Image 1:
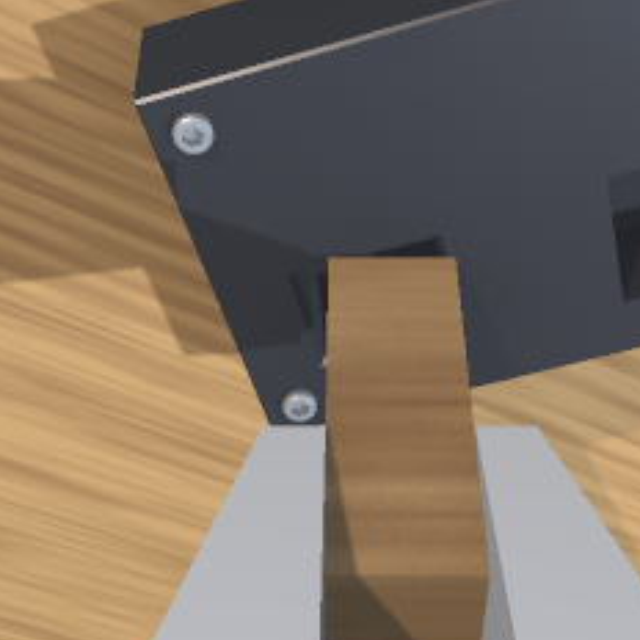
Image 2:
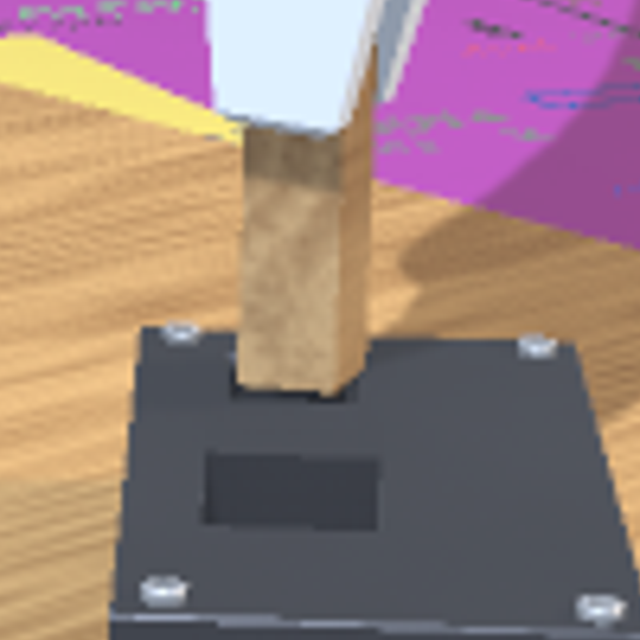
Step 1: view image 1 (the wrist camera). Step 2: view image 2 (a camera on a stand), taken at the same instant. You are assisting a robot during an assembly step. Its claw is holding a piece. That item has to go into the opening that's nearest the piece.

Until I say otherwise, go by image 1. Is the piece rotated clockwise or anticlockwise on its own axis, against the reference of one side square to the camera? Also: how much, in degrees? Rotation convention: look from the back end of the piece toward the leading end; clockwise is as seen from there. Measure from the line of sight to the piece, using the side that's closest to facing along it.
clockwise, 4°
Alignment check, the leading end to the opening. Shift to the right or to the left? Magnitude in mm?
left, 1.8 mm
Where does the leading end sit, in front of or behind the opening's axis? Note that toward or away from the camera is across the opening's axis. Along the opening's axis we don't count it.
in front
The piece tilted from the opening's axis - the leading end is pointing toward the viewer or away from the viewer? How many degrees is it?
toward, 1°
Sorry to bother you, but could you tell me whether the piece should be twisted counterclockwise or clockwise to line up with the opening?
Counterclockwise
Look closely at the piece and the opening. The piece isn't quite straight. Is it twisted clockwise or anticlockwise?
clockwise
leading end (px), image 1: (390, 295)
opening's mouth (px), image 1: (378, 303)
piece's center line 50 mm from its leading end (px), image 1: (403, 583)
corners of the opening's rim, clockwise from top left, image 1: (296, 278), (435, 241), (457, 326), (325, 359)
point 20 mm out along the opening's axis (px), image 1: (391, 398)
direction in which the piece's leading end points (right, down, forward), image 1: [0.00, -0.70, 0.71]
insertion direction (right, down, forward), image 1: [-0.06, -0.68, 0.73]
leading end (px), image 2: (302, 375)
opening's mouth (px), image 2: (290, 376)
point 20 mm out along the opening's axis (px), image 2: (297, 219)
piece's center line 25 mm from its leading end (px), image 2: (309, 174)
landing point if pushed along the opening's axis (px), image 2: (301, 381)
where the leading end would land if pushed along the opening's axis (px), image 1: (390, 291)
